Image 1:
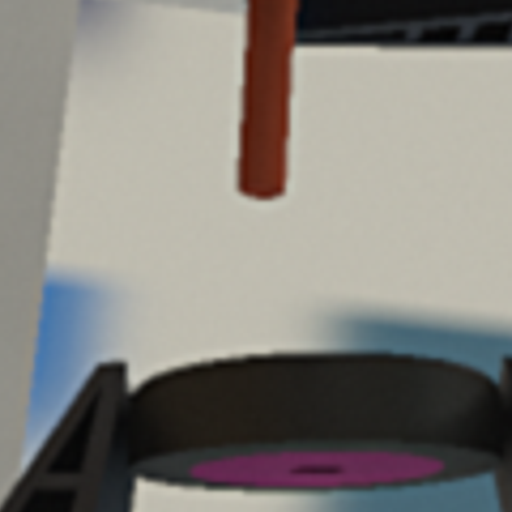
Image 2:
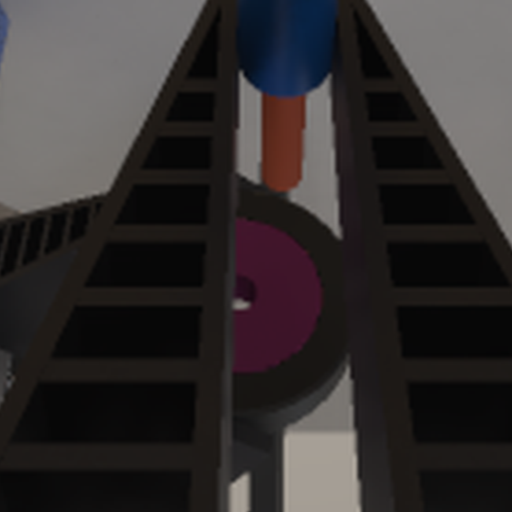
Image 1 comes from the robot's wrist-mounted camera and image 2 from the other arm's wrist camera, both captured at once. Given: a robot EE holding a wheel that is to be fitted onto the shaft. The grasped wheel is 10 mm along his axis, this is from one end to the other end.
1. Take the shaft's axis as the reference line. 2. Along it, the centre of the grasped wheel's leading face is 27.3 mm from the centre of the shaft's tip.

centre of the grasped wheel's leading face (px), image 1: (315, 391)
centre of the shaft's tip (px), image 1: (261, 192)
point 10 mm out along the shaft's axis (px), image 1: (257, 266)
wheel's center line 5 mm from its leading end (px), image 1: (316, 432)
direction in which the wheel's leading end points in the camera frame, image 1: [-0.02, -0.98, 0.20]
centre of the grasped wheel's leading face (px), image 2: (237, 292)
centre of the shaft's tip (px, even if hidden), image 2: (281, 175)
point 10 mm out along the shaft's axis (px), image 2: (280, 205)
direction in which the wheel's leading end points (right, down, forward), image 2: [0.02, -0.68, -0.73]
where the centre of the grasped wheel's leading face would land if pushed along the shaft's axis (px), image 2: (234, 218)
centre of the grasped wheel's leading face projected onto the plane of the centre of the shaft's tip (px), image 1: (324, 176)
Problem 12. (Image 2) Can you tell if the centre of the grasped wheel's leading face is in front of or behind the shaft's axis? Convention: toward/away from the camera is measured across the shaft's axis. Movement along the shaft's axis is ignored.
in front
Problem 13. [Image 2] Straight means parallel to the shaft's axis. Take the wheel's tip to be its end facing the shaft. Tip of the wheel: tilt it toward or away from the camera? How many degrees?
Toward, 4°
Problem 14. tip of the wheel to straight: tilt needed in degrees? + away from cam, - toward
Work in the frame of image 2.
-4°
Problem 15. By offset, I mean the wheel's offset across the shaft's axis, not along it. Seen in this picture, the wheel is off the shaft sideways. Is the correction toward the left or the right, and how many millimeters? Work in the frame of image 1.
Toward the left, 8 mm
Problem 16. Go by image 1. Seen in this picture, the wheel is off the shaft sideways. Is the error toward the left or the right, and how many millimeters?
Toward the right, 8 mm
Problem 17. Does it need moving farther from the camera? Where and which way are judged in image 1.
Yes.
